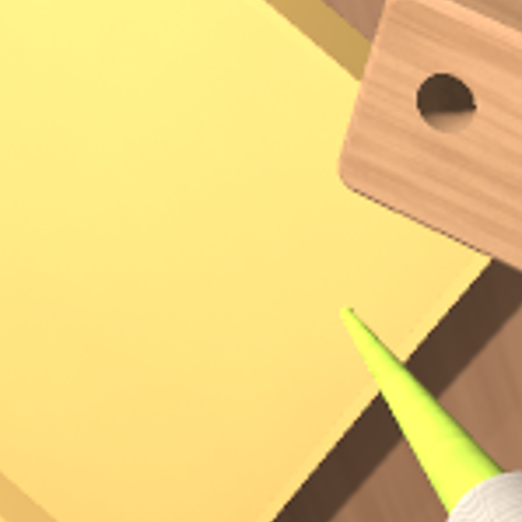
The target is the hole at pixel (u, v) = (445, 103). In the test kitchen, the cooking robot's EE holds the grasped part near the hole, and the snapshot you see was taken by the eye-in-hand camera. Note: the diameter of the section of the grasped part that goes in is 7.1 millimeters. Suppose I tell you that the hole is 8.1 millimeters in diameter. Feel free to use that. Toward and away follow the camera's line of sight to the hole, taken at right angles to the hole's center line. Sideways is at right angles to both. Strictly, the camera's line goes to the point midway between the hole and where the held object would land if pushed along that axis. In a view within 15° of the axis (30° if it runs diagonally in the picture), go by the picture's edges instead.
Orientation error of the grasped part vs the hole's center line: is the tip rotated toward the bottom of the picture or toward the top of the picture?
up
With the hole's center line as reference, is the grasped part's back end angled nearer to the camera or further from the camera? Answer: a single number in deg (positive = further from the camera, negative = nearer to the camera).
-34
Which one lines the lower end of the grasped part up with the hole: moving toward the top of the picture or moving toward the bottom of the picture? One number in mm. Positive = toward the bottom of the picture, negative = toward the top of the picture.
-9.3
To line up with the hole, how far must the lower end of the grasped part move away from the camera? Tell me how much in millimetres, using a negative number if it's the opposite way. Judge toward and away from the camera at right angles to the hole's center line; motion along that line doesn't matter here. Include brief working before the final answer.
Tip at (346, 312), hole at (445, 103)
Gap along the axis ≈ 29.1 mm
Pushed straight in, it lands at (441, 208)
Its miss has a component of 76.5 px further from the camera
Scale that way ≈ 6.62 px/mm
Offset = 76.5 / 6.62 = 11.6 mm
Final answer: -11.6
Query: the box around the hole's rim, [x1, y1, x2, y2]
[416, 73, 475, 133]
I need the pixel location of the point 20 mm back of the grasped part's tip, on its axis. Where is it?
(399, 386)
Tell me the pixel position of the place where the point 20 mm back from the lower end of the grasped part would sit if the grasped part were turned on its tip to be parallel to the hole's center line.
(265, 402)
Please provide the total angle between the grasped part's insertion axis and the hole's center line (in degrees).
42
